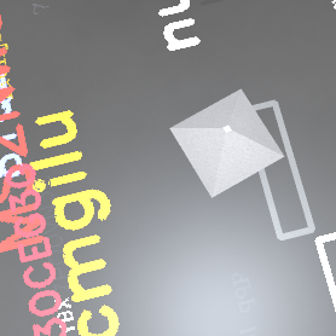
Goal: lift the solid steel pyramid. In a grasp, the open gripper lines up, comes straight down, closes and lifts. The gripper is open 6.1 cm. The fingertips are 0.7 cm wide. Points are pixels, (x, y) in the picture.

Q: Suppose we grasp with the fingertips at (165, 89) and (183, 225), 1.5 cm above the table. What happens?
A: The fingers miss it, and close on air.
